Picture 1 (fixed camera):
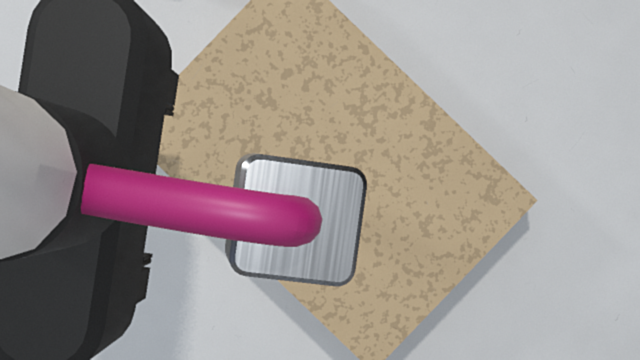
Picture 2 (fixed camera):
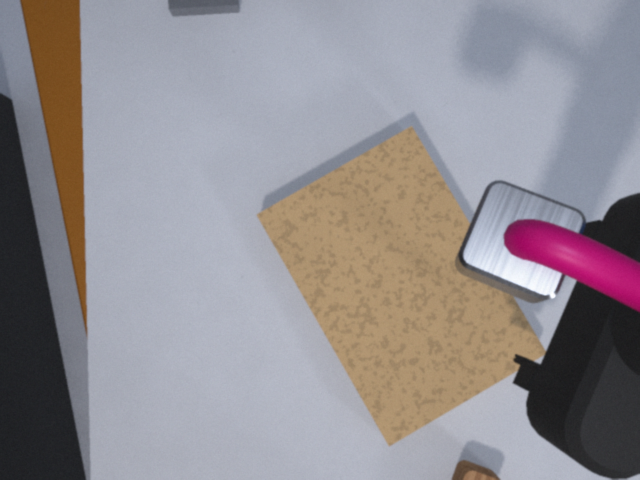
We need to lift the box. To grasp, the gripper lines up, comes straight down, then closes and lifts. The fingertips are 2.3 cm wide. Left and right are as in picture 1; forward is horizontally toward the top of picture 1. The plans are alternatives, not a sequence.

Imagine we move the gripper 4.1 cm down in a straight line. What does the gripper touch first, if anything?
The box

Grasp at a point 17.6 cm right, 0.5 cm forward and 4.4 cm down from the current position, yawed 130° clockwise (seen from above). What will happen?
A finger hits the box on the way in.

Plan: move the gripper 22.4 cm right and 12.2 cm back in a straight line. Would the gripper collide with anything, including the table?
No
